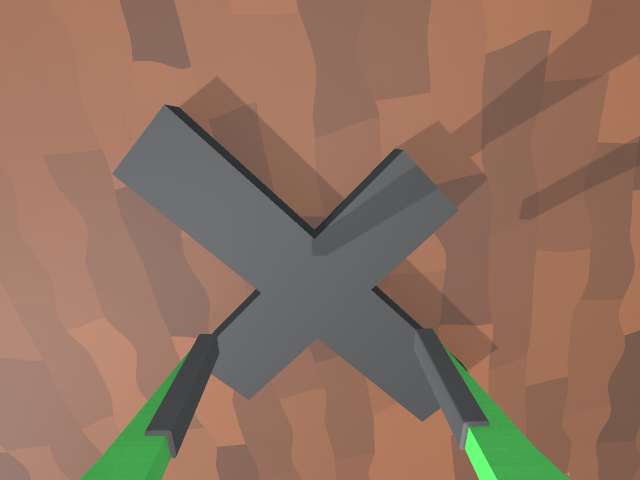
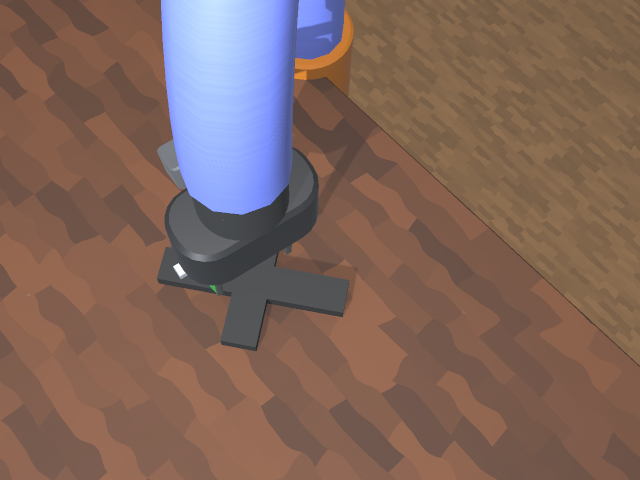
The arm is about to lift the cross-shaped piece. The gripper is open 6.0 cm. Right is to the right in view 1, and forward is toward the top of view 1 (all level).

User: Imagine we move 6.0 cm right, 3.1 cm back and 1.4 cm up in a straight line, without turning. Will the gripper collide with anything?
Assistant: No
